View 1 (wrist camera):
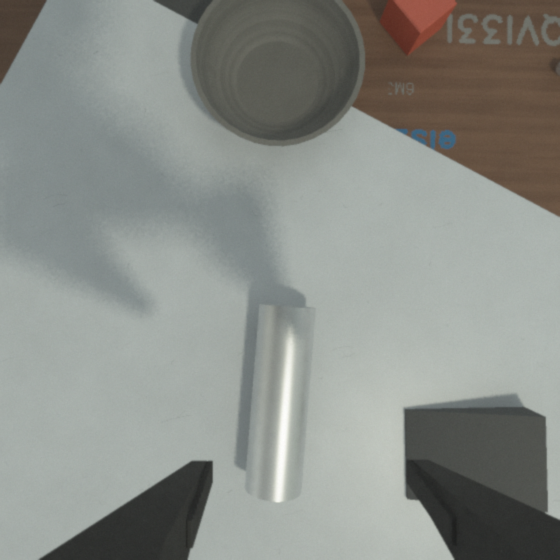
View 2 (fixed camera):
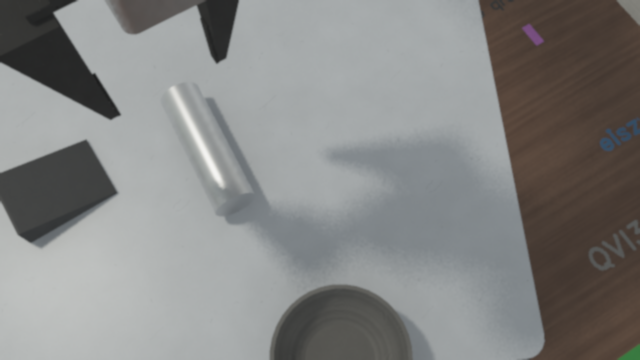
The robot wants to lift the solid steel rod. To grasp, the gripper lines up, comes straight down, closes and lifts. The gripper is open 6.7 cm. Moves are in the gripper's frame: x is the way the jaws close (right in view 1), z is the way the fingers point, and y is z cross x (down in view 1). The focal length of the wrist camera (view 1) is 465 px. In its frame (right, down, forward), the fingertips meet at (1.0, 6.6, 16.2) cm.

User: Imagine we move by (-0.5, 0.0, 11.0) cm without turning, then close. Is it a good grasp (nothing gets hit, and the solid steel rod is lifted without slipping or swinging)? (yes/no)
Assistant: yes
